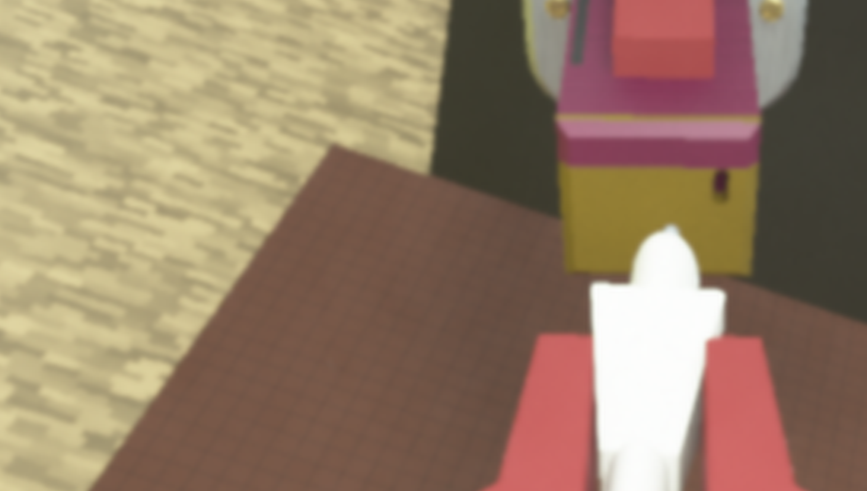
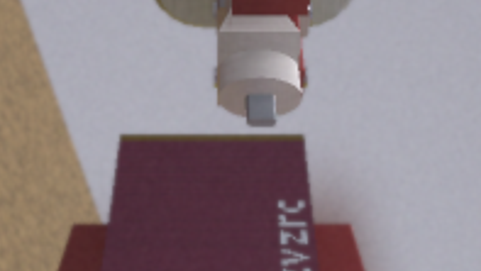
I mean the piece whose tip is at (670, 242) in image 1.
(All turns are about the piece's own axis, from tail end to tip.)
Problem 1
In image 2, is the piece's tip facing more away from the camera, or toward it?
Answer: toward

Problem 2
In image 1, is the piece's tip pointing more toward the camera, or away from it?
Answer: away
